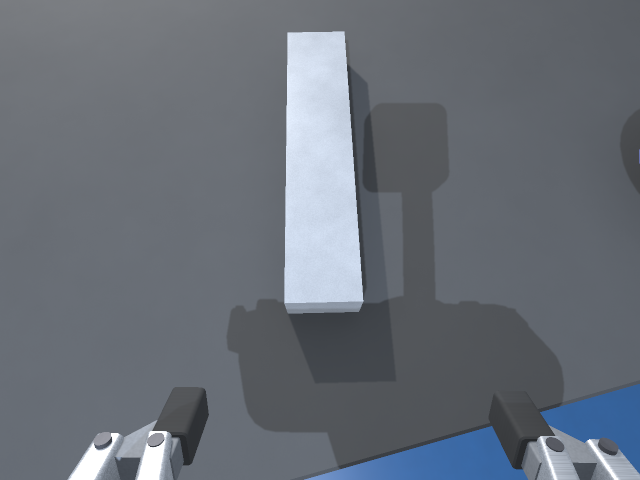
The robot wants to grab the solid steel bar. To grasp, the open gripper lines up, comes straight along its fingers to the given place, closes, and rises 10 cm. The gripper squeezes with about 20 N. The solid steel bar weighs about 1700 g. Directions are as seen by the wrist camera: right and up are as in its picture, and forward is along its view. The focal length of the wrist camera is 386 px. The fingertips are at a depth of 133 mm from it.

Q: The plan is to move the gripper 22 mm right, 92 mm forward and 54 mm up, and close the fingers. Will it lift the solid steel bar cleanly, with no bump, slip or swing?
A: No.

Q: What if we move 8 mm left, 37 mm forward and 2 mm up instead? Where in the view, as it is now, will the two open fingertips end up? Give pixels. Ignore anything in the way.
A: (213, 362) and (434, 364)

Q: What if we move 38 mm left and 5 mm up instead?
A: (96, 388) and (378, 391)
